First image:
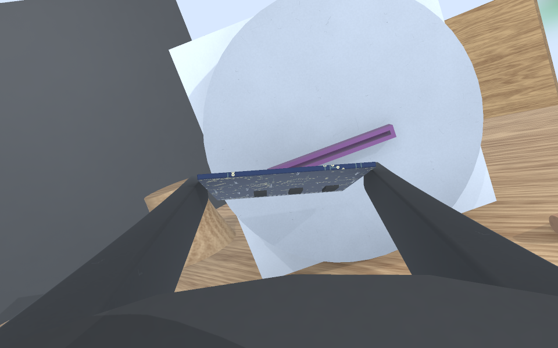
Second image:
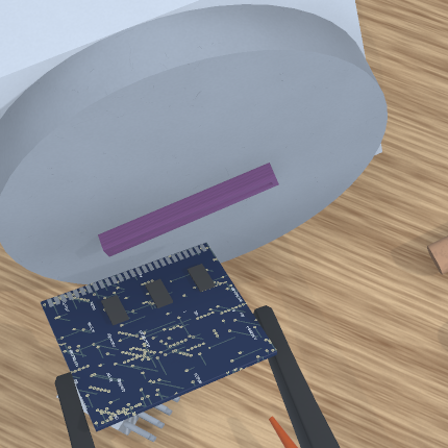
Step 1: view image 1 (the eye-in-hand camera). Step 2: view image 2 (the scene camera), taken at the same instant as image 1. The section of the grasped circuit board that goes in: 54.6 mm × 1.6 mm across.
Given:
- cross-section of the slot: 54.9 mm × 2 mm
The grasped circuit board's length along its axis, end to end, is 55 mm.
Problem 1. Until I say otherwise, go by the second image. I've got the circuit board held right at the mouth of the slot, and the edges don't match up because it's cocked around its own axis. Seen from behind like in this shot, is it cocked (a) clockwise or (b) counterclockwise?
a

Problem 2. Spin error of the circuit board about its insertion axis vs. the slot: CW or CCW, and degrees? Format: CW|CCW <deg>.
CW 16

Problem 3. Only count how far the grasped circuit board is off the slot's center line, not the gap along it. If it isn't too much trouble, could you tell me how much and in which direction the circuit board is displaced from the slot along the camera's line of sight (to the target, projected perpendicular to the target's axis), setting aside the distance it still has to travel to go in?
11.7 mm away from the camera

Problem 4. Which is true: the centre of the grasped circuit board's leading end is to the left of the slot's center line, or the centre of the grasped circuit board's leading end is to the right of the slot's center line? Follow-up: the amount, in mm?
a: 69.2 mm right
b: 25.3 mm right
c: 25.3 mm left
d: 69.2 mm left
c

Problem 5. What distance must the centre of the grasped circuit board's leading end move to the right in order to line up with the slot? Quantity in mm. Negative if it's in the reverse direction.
25.3

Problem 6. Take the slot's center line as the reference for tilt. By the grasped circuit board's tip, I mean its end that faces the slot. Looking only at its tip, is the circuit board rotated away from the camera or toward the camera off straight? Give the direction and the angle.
Away from the camera, 20°

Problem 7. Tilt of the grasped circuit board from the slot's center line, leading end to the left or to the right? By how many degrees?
left, 7 degrees

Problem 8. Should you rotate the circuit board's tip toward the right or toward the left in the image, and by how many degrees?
Toward the right, 7°
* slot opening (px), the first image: (331, 154)
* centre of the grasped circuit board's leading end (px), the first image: (280, 193)
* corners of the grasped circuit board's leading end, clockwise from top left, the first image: (219, 196), (340, 187), (340, 191), (219, 200)
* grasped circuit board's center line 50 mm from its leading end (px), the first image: (286, 173)
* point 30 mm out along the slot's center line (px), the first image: (340, 165)
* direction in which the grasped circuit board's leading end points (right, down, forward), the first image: [-0.05, 0.19, 0.98]
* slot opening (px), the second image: (193, 216)
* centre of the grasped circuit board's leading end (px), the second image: (126, 272)
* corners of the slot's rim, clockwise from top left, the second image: (112, 249), (270, 182), (271, 185), (114, 252)
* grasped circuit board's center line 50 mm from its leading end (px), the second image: (184, 377)
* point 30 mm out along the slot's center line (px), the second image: (224, 296)
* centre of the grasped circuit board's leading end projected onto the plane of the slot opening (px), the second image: (122, 259)
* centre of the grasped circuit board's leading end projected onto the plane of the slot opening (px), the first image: (280, 191)

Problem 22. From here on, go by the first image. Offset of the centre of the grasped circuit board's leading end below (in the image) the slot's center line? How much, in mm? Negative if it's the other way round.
16.8

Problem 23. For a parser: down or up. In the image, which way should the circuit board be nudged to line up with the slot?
up
